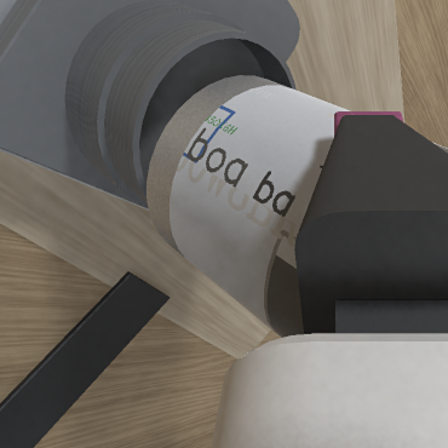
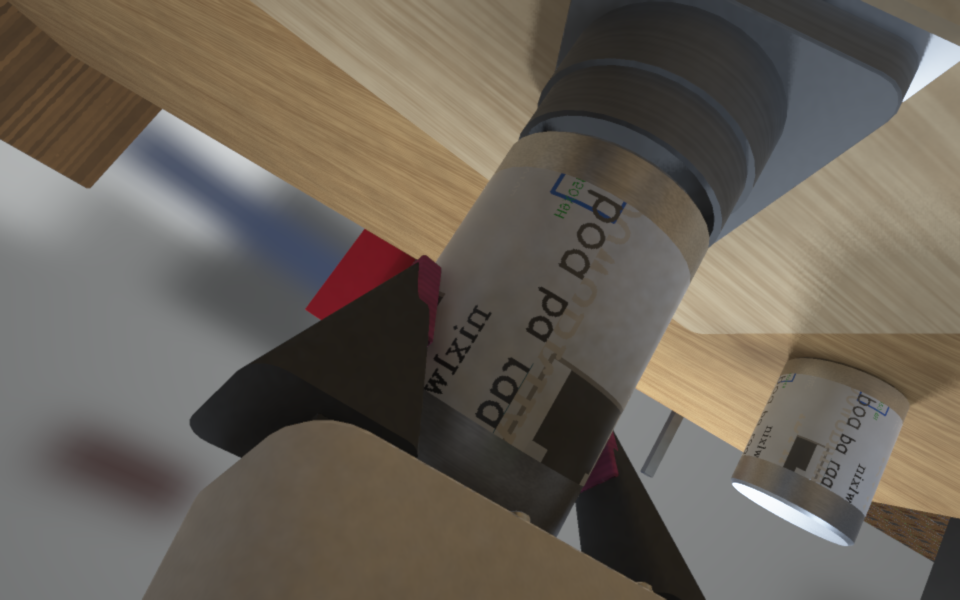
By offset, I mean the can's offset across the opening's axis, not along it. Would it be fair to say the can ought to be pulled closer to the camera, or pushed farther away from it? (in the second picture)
pushed
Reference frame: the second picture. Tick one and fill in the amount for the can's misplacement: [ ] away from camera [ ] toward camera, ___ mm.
Toward camera, 8.8 mm
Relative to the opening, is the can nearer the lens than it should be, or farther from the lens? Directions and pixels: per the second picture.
Nearer
